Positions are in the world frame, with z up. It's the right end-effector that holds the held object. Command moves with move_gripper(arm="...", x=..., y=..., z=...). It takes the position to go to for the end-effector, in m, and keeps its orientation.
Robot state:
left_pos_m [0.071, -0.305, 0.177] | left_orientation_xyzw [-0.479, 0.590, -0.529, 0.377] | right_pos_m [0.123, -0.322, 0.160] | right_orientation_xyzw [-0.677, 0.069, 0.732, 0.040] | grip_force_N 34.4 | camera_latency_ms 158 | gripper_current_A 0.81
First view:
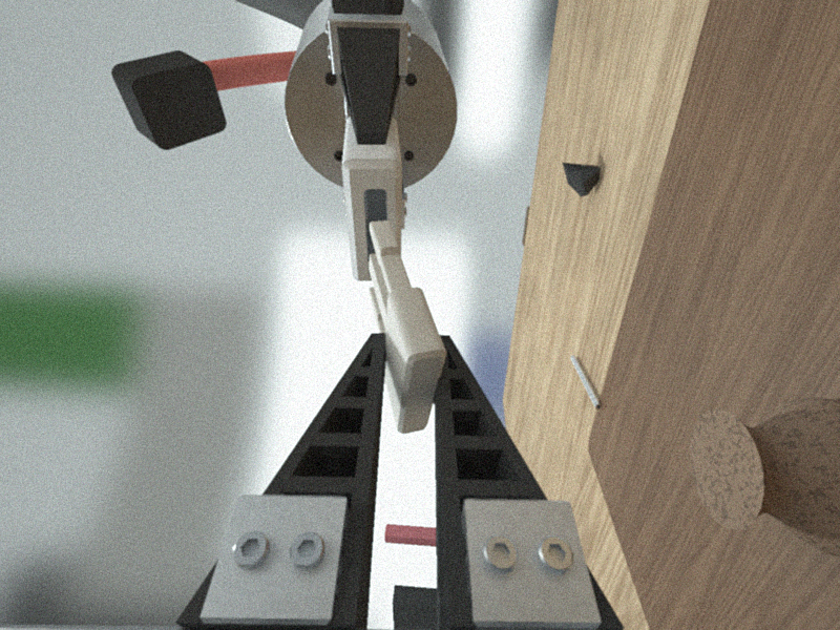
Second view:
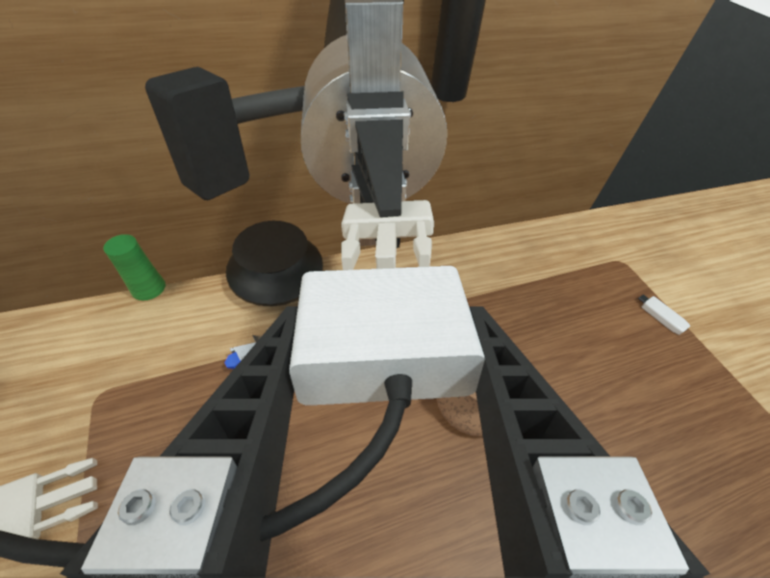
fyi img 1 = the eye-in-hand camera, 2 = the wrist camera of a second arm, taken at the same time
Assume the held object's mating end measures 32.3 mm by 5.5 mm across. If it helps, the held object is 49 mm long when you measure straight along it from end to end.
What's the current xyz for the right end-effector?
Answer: [0.123, -0.322, 0.160]
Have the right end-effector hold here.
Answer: move_gripper(arm="right", x=0.123, y=-0.322, z=0.160)
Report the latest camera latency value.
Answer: 158 ms
